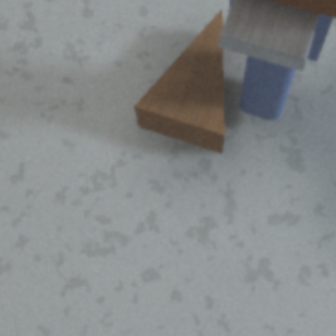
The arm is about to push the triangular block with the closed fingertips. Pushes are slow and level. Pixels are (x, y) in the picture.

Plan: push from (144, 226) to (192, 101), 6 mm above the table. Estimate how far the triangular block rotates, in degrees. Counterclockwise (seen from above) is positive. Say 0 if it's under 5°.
0
